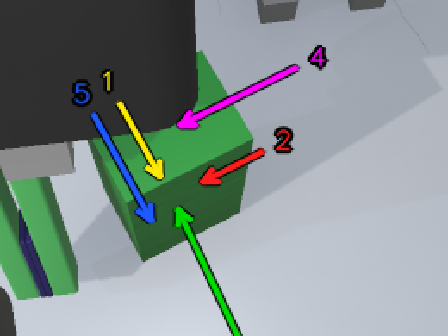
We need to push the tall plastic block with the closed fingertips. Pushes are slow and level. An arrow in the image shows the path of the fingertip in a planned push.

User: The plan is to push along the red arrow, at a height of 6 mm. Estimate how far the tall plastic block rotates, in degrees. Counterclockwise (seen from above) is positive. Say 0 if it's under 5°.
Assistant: 0
